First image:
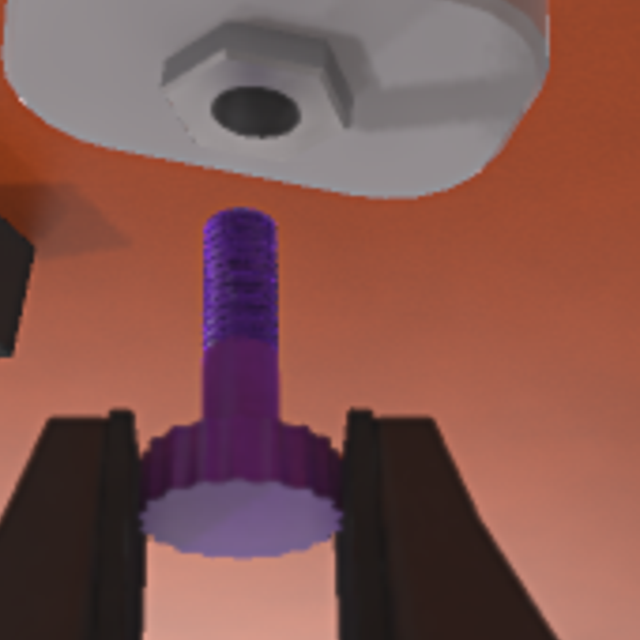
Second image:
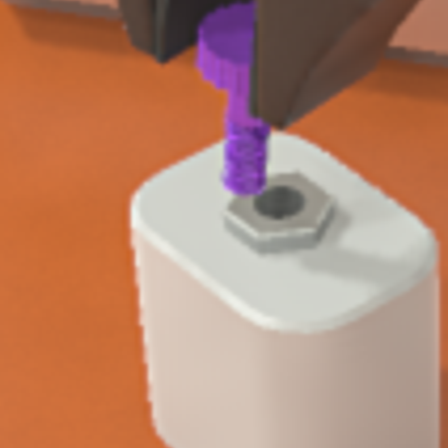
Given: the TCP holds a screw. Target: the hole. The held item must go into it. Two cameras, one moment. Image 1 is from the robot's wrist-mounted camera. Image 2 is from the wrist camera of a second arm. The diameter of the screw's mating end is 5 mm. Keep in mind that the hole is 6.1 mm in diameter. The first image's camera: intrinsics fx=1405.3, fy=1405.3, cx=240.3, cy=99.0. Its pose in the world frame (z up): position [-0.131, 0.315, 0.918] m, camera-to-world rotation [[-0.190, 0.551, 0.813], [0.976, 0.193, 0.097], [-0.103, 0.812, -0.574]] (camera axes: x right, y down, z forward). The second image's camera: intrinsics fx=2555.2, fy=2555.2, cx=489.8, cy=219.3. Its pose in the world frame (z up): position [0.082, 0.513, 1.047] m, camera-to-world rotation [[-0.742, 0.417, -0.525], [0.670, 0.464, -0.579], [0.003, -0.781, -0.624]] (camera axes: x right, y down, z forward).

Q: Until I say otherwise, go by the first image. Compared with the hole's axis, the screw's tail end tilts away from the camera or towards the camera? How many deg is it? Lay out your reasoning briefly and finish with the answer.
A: If it were straight, the screw would be seen about 60° from end-on
It's seen about 57° from end-on
Its tail end leans 60 - 57 = 3° towards the camera, so its tip points away from the camera
=> Towards, 3°
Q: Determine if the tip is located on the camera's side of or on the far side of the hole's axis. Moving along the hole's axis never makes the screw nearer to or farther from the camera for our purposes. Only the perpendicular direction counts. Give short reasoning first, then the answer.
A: The first image: tip at [240, 226], hole at [255, 112]
The second image: tip at [243, 183], hole at [279, 202]
Let g be the gap along the axis, d the offset away from the first image's camera, and s the offset to the right in the first image
s ≈ -0.1 mm
In the first image it looks 7.7 mm out along the axis: 0.82 g + 0.57 d = 7.7
In the second image it looks 2.4 mm out along the axis: 0.79 g - 0.43 d - 0.45 s = 2.4
Solving: g = 5.8 mm, d = 5.2 mm
=> Far side
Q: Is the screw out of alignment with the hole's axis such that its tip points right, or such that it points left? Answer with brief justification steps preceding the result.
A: Tip at [240, 226]
20 mm back along its center line: [240, 513]
If it were straight, that would be at [205, 518]
The difference has a component of 34.0 px right
At about 17.0 px/mm, that's 34.0 / 17.0 = 2.0 mm
Its tail end leans asin(2.0 / 20) = 6° that way, so its tip points left
=> Left
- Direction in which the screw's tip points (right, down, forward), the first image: [0.00, -0.78, 0.62]
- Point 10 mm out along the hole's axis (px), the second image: [274, 132]
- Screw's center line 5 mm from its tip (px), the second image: [246, 148]
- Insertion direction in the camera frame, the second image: [0.00, 0.78, 0.62]
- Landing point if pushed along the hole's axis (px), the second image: [246, 223]
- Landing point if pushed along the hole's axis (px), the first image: [249, 154]
